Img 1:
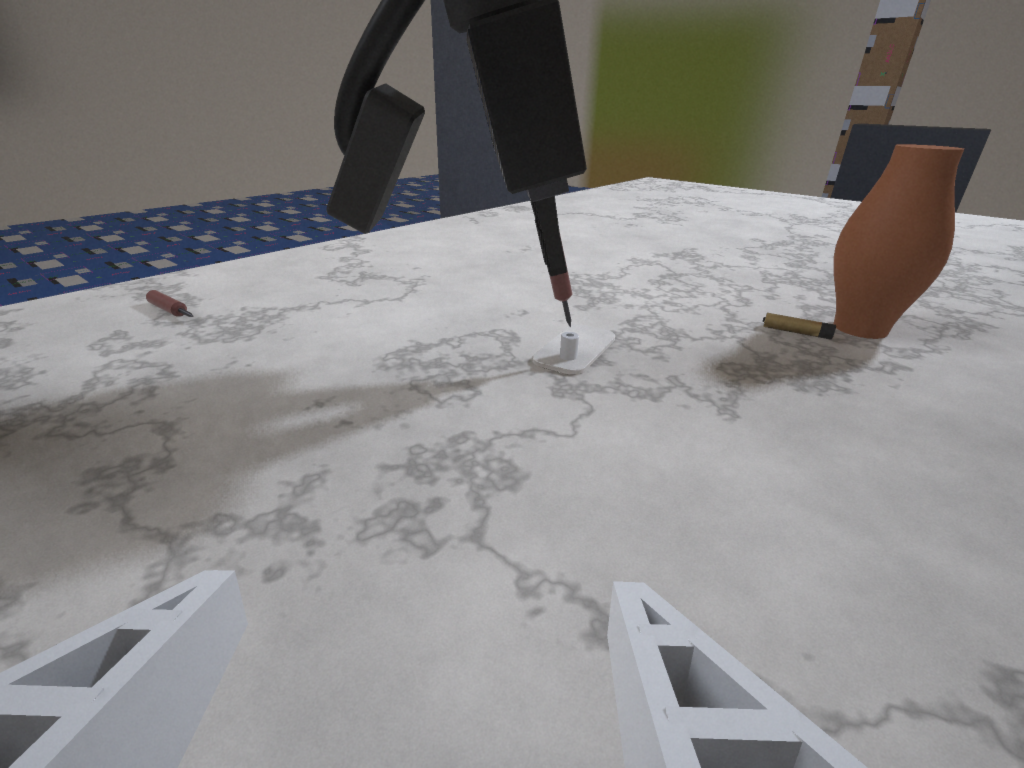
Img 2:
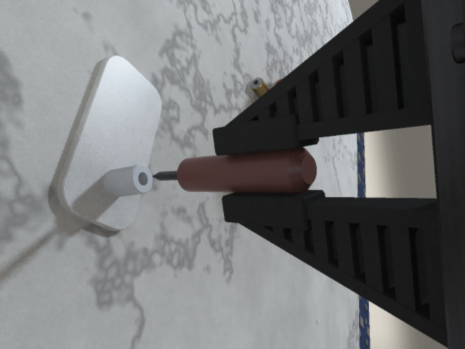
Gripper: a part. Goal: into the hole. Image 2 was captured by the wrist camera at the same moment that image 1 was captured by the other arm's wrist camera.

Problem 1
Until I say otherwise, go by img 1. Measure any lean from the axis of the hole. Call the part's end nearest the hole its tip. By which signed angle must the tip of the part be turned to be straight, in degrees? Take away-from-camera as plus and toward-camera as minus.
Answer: -6°

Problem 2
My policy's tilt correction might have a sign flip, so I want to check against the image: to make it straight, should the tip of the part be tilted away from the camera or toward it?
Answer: The tip should be tilted toward the camera.

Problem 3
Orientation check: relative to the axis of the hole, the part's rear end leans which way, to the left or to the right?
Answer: Left

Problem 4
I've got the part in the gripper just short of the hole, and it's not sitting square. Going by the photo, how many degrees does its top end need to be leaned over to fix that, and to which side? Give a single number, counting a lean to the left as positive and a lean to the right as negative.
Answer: -15°
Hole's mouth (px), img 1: x=570, y=335
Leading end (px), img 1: x=570, y=327
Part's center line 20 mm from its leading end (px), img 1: x=563, y=297
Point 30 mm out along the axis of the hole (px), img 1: x=574, y=286
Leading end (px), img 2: x=152, y=176
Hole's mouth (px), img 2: x=143, y=178
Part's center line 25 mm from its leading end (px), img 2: x=199, y=174
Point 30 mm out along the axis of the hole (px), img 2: x=213, y=167
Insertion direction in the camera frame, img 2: [-0.87, 0.12, 0.48]
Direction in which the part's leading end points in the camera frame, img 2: [-0.72, 0.03, 0.70]
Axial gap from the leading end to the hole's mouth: 4.9 mm
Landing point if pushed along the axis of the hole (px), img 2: x=142, y=178
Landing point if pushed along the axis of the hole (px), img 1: x=569, y=334

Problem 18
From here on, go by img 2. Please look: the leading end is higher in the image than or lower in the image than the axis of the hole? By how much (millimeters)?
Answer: 0.3 mm higher
